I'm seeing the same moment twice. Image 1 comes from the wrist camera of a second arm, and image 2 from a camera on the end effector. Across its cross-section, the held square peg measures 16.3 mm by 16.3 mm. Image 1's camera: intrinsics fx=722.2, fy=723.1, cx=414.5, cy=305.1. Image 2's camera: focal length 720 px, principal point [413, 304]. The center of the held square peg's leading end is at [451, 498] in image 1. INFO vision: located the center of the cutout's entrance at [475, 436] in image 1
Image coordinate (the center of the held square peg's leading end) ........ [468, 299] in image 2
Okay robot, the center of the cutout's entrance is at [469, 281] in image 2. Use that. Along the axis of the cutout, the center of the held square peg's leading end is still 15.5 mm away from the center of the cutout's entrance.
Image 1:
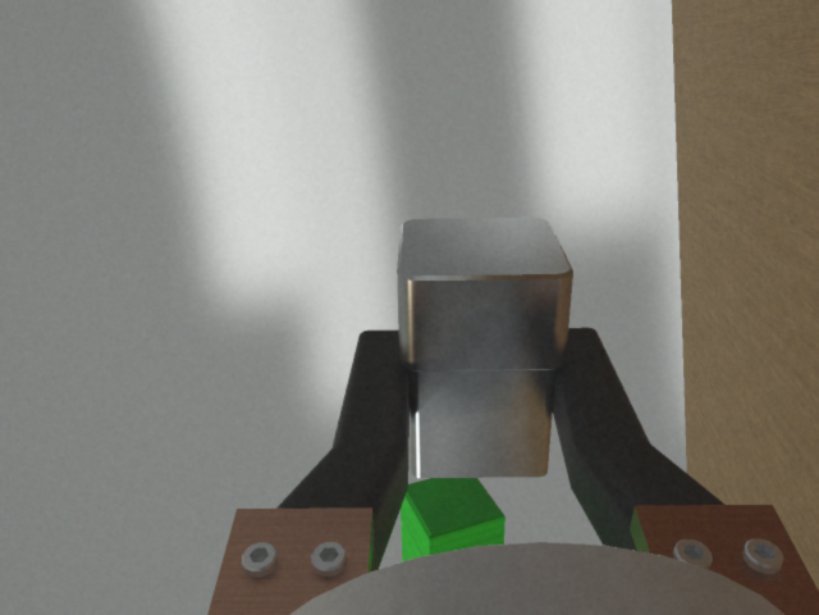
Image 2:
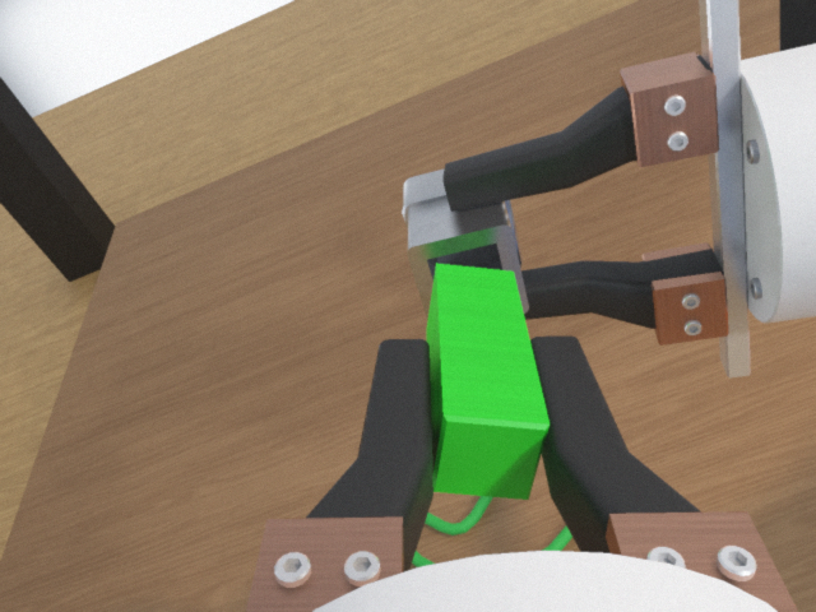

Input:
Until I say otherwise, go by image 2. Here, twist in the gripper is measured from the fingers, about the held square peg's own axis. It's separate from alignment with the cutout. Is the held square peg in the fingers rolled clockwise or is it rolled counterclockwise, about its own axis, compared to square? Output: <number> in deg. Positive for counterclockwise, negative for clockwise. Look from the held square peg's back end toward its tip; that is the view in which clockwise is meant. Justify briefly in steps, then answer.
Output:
Across its tip, its midline runs from [434, 295] to [503, 302]
Square in the fingers, that would run from [433, 299] to [503, 298]
So it's rolled about 8° clockwise
So: -8

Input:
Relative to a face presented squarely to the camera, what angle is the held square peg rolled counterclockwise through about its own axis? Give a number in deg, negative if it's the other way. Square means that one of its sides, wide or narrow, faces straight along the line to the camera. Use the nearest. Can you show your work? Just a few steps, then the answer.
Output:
Across its tip, its midline runs from [434, 295] to [503, 302]
Square to the camera, that would run from [434, 303] to [503, 294]
So it's rolled about 15° clockwise
So: -15

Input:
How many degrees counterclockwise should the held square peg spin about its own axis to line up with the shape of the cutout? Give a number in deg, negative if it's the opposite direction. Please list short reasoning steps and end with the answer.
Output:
Across its tip, its midline runs from [434, 295] to [503, 302]
Matched to the cutout, that would run from [434, 306] to [503, 291]
So it's rolled about 22° clockwise
So: 22

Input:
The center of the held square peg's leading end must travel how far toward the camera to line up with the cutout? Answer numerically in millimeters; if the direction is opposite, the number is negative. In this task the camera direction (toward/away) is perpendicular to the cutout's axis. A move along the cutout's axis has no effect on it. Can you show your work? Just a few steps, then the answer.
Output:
Image 2: tip at [468, 299], cutout at [469, 281]
Image 1: tip at [451, 498], cutout at [475, 436]
Let g be the gap along the axis, d the offset away from image 2's camera, and s the offset to the right in image 2
s ≈ -0.6 mm
In image 2 it looks 3.7 mm out along the axis: 0.5 g + 0.87 d = 3.7
In image 1 it looks 12.7 mm out along the axis: 0.81 g - 0.12 d + 0.58 s = 12.7
Solving: g = 15.4 mm, d = -4.6 mm
So: -4.6
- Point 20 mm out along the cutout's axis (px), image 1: [473, 515]
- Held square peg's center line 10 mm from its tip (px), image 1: [450, 536]
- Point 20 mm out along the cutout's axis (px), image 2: [475, 328]
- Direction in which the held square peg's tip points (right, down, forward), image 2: [0.00, -0.52, 0.85]
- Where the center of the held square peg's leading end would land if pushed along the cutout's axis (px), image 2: [464, 264]
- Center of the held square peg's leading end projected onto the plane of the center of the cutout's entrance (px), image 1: [451, 436]

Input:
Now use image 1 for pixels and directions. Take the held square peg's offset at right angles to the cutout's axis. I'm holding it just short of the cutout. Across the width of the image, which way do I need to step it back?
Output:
To the right.

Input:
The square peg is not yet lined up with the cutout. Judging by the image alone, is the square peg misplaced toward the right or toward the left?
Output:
Toward the left
